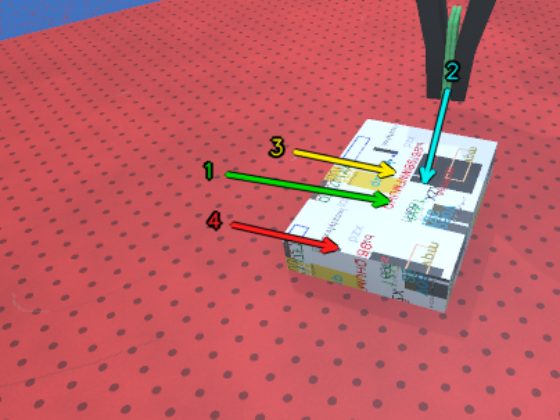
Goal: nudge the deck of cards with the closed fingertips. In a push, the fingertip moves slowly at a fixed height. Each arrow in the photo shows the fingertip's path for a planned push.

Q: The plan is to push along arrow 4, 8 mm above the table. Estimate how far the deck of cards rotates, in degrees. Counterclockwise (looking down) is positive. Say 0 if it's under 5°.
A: 23
